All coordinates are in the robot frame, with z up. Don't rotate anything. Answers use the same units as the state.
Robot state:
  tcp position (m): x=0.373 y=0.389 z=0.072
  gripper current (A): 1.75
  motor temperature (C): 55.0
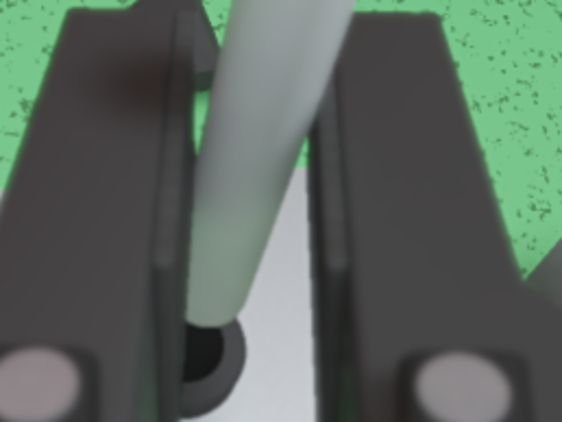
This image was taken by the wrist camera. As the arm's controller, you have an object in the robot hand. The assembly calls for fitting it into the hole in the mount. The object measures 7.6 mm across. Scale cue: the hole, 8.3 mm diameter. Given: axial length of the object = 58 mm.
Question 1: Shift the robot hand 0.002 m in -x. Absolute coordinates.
x=0.371 y=0.389 z=0.072
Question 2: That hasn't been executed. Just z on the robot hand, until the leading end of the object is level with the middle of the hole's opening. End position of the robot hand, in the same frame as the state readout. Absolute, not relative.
x=0.373 y=0.389 z=0.062
